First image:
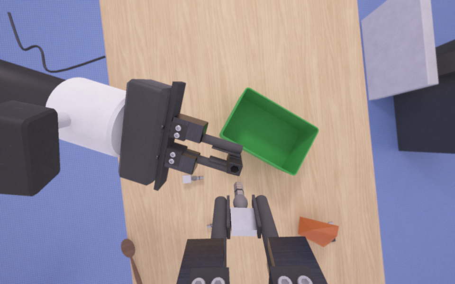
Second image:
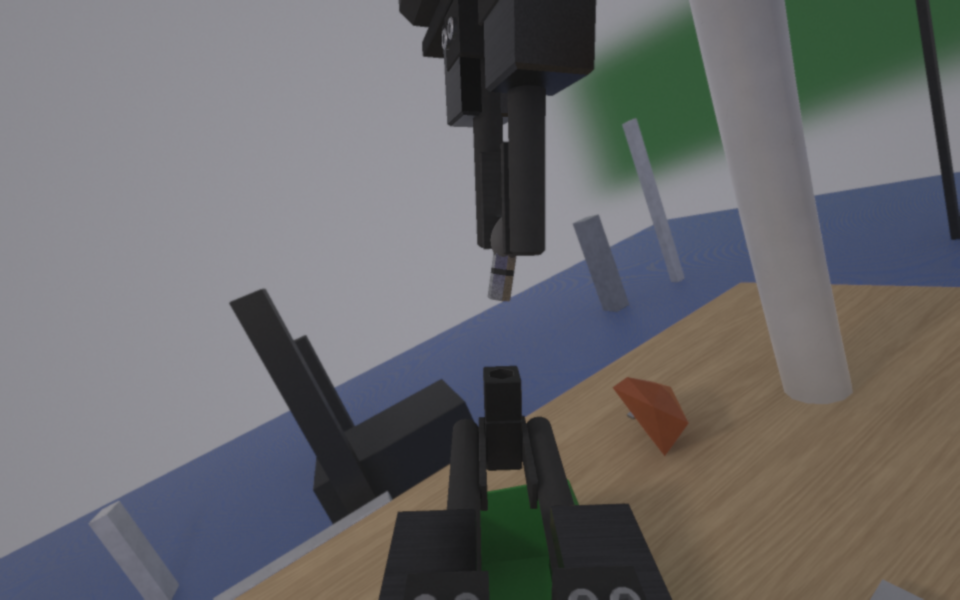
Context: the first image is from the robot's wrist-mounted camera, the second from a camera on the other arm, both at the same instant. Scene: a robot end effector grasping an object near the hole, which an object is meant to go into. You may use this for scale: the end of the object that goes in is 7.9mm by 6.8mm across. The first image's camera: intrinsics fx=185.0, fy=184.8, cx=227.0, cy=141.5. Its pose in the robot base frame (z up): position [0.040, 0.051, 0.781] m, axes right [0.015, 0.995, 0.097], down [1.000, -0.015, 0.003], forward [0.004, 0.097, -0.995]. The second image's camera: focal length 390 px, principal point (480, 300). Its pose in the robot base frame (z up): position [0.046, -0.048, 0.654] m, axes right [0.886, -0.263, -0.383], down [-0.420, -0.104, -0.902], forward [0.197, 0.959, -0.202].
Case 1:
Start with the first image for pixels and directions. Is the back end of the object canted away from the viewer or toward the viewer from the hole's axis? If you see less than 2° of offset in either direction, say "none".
away

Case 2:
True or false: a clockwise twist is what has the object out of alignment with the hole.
False

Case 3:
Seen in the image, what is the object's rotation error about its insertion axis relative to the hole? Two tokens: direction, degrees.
anticlockwise 11

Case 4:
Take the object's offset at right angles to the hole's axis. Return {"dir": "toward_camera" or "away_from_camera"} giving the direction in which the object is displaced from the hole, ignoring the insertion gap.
{"dir": "away_from_camera"}

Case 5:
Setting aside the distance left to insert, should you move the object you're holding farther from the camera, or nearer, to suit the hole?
Nearer
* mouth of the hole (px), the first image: (234, 169)
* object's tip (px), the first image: (238, 184)
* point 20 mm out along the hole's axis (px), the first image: (235, 180)
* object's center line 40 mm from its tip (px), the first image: (243, 226)
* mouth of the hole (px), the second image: (501, 373)
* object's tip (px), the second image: (498, 299)
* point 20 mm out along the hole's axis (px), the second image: (500, 316)
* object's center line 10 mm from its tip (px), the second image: (502, 269)
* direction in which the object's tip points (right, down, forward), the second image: [-0.13, 0.98, 0.13]
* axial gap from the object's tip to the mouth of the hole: 25 mm
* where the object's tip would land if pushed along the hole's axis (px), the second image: (500, 370)
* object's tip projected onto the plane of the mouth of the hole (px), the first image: (236, 170)

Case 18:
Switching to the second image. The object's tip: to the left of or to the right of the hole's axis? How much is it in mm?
0 mm
